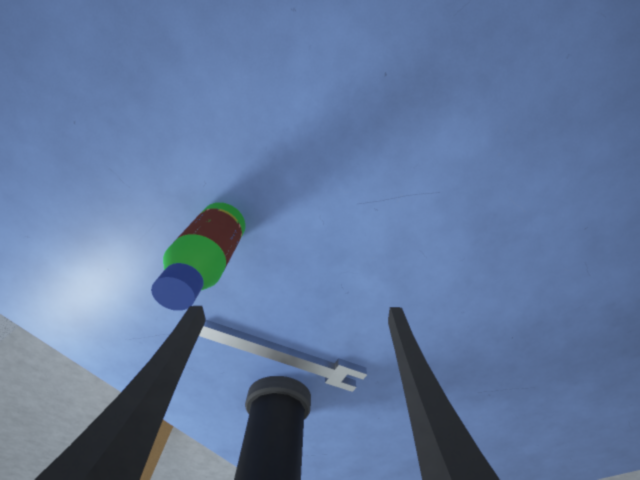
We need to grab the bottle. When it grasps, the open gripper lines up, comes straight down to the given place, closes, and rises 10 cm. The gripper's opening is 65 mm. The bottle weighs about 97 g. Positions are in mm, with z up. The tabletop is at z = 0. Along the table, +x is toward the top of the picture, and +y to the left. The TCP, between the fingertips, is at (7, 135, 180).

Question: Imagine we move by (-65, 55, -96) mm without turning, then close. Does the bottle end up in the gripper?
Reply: No.
